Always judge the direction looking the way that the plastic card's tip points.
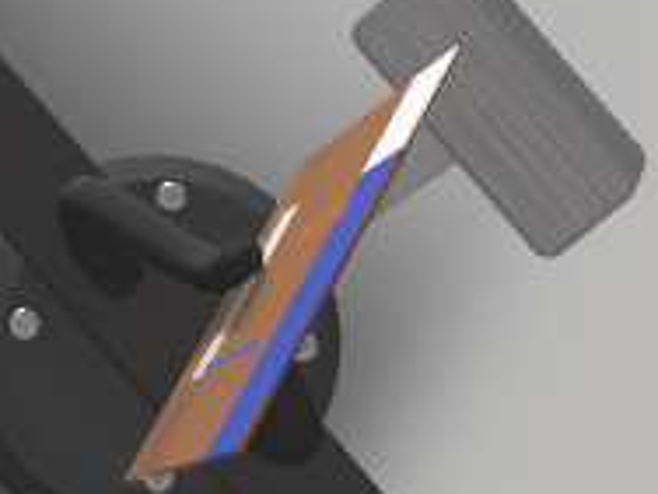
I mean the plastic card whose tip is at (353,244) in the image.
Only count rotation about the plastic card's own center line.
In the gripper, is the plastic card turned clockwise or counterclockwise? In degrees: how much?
18.6 deg clockwise
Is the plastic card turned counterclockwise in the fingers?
No
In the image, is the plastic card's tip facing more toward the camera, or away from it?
Toward
